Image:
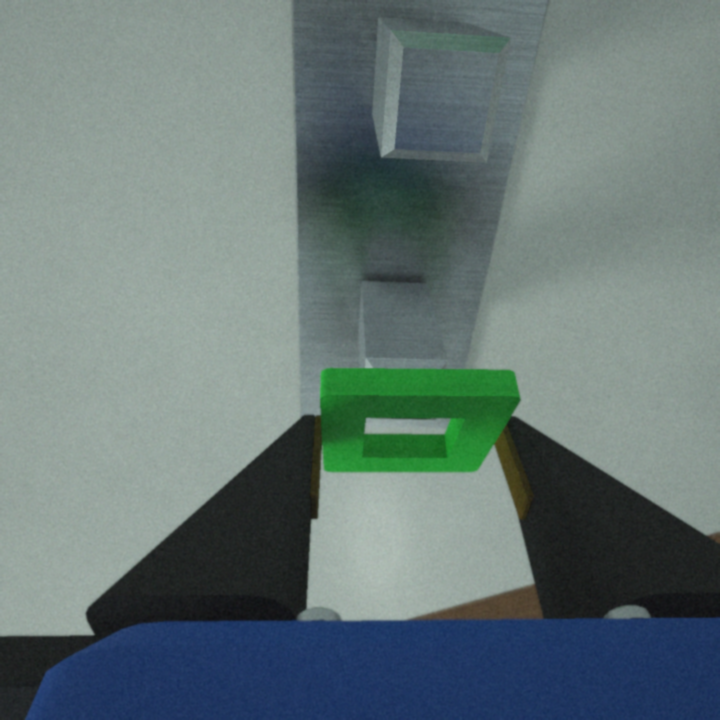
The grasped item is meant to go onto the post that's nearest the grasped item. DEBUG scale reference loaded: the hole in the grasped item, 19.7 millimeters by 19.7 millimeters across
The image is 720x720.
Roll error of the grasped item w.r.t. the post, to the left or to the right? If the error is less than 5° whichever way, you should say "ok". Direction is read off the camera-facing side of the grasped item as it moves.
ok
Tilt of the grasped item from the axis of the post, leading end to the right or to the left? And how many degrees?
3° right
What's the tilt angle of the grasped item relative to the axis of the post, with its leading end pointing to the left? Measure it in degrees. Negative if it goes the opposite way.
-3
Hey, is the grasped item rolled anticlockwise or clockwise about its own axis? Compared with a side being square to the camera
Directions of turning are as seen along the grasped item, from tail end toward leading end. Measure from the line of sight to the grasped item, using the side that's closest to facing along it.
clockwise
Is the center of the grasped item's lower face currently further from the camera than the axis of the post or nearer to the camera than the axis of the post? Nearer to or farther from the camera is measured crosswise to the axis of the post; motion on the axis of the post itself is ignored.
nearer
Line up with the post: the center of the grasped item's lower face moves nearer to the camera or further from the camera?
further
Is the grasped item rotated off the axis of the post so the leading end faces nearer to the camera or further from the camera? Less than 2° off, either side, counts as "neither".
nearer
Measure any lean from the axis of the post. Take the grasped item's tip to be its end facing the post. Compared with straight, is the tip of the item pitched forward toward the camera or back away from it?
The tip is pitched forward toward the camera.
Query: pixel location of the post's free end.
(403, 395)
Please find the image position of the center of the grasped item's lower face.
(408, 414)
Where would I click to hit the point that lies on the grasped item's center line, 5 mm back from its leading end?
(409, 434)
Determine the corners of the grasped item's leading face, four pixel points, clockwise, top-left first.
(320, 366), (517, 368), (473, 449), (324, 449)
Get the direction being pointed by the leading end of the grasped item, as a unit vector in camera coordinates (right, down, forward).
[-0.01, -0.83, 0.56]
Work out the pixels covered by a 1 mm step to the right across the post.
4.2
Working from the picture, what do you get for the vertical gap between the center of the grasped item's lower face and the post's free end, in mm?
8
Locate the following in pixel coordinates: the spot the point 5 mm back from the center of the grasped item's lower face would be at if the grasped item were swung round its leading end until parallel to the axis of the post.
(410, 430)
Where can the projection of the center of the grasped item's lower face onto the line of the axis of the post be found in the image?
(407, 420)
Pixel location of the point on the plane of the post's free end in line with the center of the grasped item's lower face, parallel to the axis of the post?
(404, 389)
